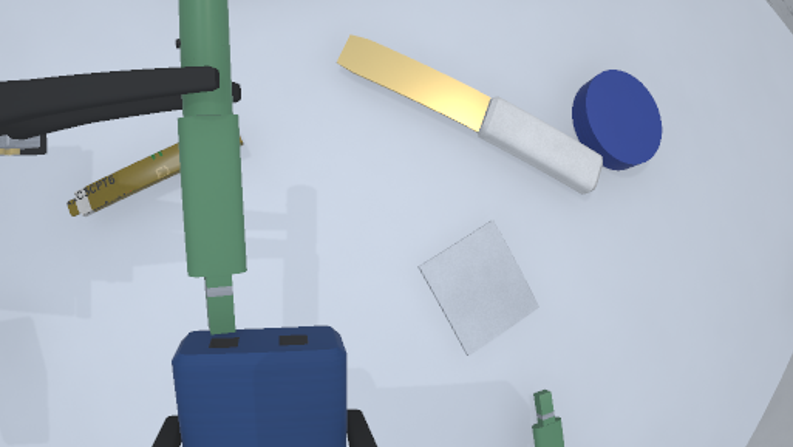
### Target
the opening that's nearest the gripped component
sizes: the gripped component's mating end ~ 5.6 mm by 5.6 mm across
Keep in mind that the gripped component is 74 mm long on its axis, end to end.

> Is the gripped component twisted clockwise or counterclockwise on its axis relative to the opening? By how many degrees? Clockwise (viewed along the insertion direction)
Can't tell exactly from this view: probably between 8.0° clockwise and 22.0° counterclockwise. I'd look again from closer, or from another side.
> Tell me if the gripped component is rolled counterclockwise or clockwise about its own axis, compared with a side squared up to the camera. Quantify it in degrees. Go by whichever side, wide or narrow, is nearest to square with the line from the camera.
Hard to tell from this view: probably between 12.0° clockwise and 18.0° counterclockwise. I'd look again from closer, or from another side.
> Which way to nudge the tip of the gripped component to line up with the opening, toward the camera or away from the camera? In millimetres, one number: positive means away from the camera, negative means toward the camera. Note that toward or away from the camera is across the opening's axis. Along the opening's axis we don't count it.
-4
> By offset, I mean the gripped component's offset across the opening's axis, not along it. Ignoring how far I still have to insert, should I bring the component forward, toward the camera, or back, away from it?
I should bring it forward.
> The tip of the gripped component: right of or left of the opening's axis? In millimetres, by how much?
0 mm
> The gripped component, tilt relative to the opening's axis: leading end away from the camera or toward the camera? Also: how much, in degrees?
0.0°
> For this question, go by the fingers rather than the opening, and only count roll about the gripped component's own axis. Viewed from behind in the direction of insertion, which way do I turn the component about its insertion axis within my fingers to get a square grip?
Clockwise
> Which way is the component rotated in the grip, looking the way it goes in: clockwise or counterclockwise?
counterclockwise
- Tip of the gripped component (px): (221, 329)
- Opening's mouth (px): (224, 342)
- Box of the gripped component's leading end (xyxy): [208, 324, 235, 334]
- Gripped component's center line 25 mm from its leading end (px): (213, 219)
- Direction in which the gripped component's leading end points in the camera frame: [0.05, 0.98, 0.17]
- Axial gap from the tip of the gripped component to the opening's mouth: 2 mm
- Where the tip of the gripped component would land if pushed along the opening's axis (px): (222, 337)
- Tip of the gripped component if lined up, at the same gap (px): (223, 334)
